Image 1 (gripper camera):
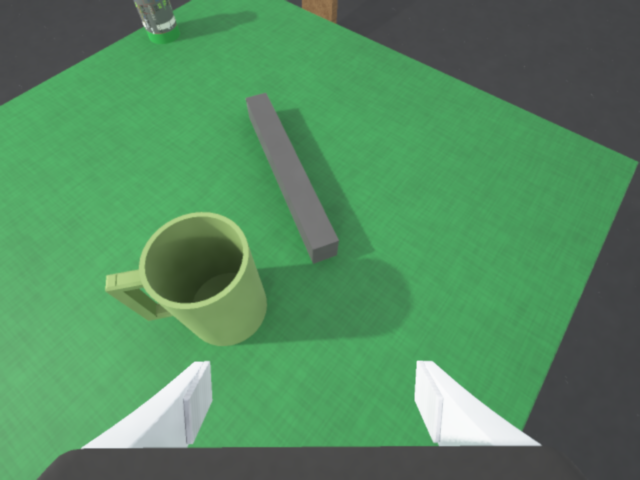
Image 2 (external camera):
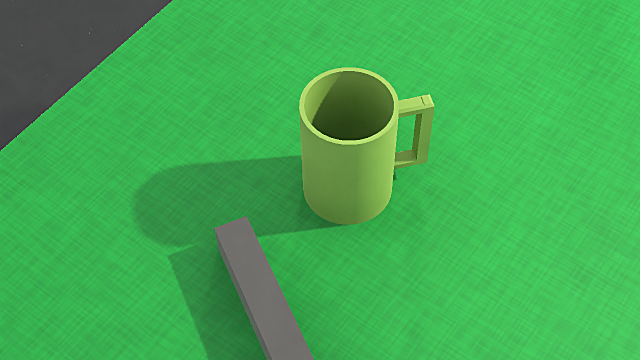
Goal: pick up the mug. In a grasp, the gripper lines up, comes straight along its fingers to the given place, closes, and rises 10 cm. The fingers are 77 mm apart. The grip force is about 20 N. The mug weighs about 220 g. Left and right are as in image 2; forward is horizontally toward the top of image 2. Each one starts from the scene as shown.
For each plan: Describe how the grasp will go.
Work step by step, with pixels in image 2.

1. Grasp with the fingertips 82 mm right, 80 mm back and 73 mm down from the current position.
Open fingertips: (295, 107) and (402, 103)
Their height above the table: 100 mm
Way in: clear.
The fingers overlap it by 12 mm from their tips.
Width at the pads: 70 mm
Once gripped, the pads press on it head-on.
Weight: about 220 g
Center of mass: (356, 151)
The pads can hold that.
Answer: It's held firmly, and lifts cleanly.

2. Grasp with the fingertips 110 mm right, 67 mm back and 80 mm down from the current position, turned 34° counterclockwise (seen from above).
Open fingertips: (344, 122) and (427, 74)
Their height above the table: 93 mm
Way in: clear.
The fingers overlap it by 21 mm from their tips.
Width at the pads: 7 mm
Once gripped, the pads press on it about 10° from head-on.
Weight: about 220 g
Center of mass: (356, 151)
The pads can hold that.
Answer: It's held firmly, and lifts cleanly.

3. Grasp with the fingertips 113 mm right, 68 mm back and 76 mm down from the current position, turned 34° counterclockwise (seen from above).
Open fingertips: (348, 120) and (432, 72)
Their height above the table: 96 mm
Way in: clear.
The fingers overlap it by 16 mm from their tips.
Width at the pads: 5 mm
Once gripped, the pads press on it about 5° from head-on.
Weight: about 220 g
Center of mass: (356, 151)
The pads can hold that.
Answer: It's held firmly, and lifts cleanly.
